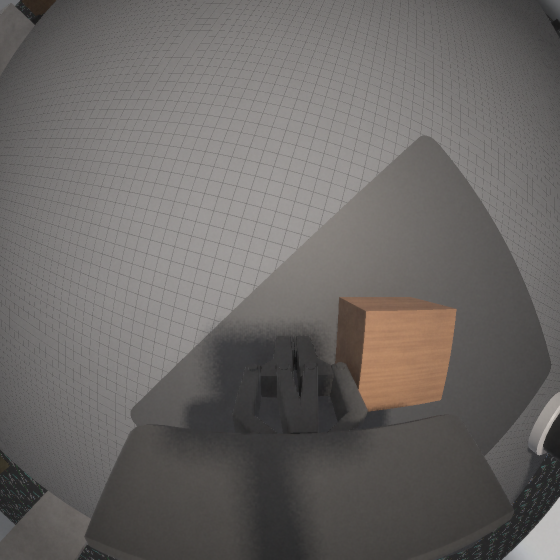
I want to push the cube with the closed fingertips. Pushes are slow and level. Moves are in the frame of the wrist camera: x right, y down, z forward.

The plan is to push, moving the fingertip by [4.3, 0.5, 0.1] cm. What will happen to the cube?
It slides, and turns counterclockwise by about 40° (seen from above).
